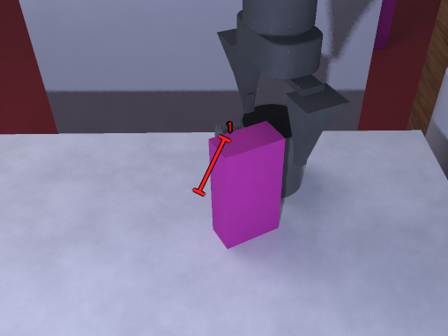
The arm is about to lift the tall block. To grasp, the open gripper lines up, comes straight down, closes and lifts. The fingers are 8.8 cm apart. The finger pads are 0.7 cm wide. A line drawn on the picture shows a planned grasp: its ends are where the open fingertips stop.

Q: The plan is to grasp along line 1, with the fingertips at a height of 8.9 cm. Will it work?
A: No.
